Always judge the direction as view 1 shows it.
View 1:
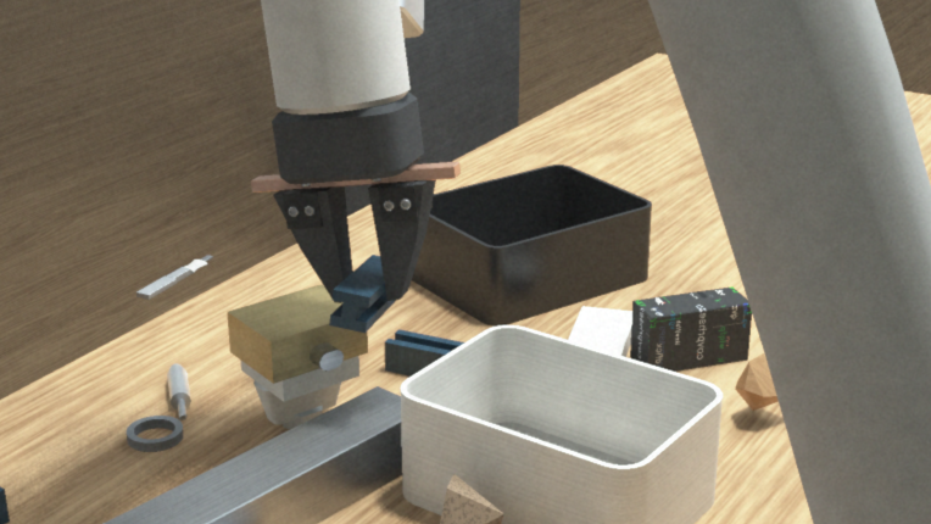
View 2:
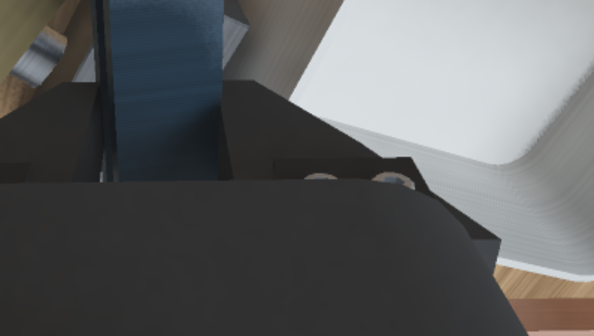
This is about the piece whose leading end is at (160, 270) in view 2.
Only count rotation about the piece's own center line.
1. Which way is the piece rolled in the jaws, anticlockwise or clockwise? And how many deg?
clockwise, 15 degrees
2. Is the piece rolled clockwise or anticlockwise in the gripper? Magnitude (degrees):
clockwise, 15 degrees
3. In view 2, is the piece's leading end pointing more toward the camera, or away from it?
away
